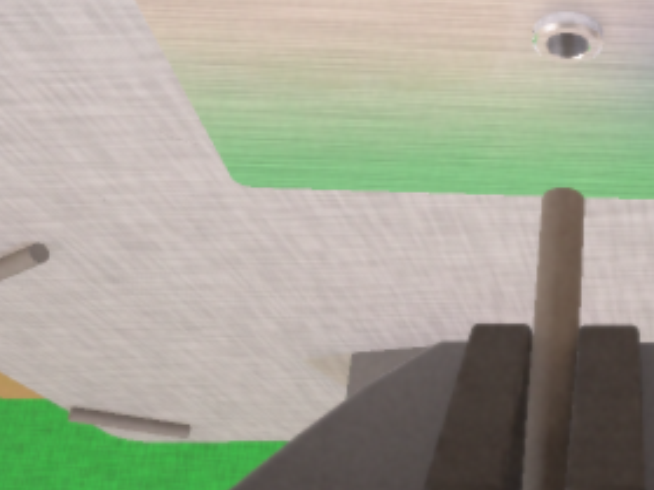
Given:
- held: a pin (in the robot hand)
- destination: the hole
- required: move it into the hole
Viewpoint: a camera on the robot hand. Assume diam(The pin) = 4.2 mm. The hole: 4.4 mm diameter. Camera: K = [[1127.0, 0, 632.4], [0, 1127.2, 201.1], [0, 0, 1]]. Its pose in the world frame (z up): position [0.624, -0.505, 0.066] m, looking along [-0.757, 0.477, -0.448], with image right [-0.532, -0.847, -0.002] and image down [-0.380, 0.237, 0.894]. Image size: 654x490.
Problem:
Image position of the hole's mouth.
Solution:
(567, 46)

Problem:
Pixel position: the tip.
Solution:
(563, 198)

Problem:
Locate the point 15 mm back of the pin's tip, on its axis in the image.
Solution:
(556, 332)

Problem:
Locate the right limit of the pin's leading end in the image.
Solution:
(584, 199)

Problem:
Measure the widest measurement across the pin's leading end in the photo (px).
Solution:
43 px

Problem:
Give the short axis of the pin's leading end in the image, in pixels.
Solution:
26 px

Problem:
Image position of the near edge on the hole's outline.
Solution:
(568, 33)

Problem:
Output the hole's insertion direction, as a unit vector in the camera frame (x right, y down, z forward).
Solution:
[0.00, -0.89, 0.45]

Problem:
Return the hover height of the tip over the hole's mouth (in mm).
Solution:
17 mm

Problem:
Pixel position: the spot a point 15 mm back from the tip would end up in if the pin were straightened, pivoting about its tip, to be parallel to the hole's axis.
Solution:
(558, 346)

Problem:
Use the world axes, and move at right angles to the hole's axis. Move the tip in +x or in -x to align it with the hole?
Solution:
+x

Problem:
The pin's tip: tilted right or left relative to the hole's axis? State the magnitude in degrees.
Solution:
Right, 1°

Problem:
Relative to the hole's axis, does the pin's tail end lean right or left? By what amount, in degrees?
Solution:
Left, 1°

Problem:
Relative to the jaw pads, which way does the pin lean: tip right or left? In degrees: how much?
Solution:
0°

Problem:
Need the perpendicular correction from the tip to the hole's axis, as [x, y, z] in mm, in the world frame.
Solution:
[1.0, -0.6, 0.0]

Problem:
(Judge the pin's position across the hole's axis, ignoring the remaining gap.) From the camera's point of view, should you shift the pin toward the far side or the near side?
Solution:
The near side

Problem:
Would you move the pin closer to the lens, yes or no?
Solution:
Yes

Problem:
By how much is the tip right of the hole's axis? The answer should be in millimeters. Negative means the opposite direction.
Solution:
0

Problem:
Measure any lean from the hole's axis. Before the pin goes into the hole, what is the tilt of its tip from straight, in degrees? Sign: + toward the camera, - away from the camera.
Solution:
-11°

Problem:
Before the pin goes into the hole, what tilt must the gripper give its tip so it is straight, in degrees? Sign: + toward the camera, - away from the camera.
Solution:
+11°

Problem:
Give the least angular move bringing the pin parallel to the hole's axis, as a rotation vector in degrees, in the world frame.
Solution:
[-6, -9, 0]
